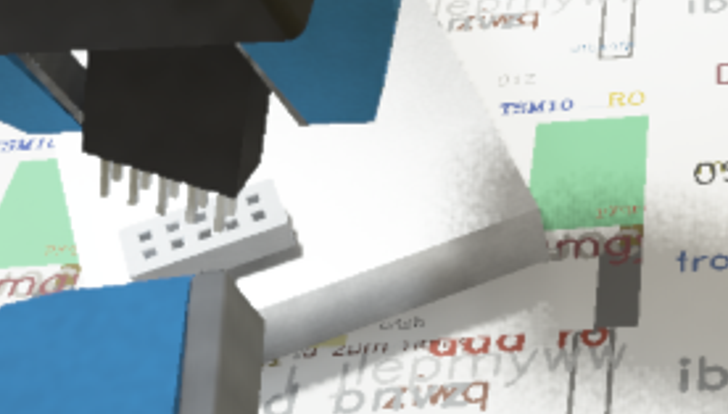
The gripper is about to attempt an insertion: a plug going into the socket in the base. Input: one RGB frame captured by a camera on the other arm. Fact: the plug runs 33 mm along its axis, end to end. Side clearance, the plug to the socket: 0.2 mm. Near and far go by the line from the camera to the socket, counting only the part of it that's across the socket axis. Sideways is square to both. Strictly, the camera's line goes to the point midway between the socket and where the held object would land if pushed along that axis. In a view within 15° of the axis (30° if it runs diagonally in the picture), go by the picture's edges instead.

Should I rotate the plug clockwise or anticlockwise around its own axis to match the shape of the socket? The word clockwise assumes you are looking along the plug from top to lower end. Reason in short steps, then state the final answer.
Across its lower end, its midline runs from (106, 186) to (228, 222)
Matched to the socket, that would run from (101, 208) to (232, 201)
So it's rolled about 33° clockwise
Answer: anticlockwise
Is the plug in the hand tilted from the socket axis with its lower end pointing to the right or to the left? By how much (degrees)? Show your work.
Lower end at (167, 204)
20 mm back along its center line: (182, 63)
If it were straight, that would be at (114, 72)
The difference has a component of 66.5 px to the right
At about 9.36 px/mm, that's 66.5 / 9.36 = 7.1 mm
Its top leans asin(7.1 / 20) = 21° that way, so its lower end points to the left
Answer: 21 degrees left
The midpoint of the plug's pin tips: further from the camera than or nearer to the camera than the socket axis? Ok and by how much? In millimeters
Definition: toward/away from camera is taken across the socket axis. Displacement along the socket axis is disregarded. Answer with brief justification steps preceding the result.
Lower end at (167, 204), socket at (202, 225)
Gap along the axis ≈ 13.2 mm
Pushed straight in, it lands at (199, 283)
Its miss has a component of 53.2 px nearer to the camera
Scale that way ≈ 5.1 px/mm
Offset = 53.2 / 5.1 = 10.4 mm
Answer: 10.4 mm nearer
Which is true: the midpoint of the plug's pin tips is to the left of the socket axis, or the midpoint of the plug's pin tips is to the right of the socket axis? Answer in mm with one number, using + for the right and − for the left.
-2.9
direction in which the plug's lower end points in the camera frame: [-0.25, 0.82, 0.52]
